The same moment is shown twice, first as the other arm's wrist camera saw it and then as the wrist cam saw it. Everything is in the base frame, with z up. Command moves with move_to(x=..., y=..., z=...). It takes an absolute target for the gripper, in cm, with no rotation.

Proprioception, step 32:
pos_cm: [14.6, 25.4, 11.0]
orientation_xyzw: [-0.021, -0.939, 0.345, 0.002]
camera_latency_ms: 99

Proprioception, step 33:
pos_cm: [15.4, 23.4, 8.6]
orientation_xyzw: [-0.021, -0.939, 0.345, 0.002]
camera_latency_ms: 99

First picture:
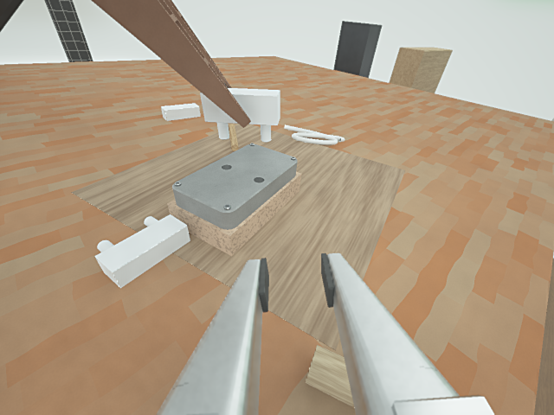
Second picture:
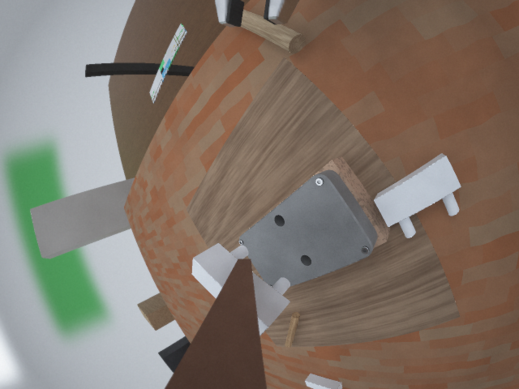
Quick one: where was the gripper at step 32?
[14.6, 25.4, 11.0]
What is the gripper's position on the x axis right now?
15.4
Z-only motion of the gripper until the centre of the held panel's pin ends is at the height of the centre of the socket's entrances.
move_to(x=15.4, y=23.4, z=5.8)
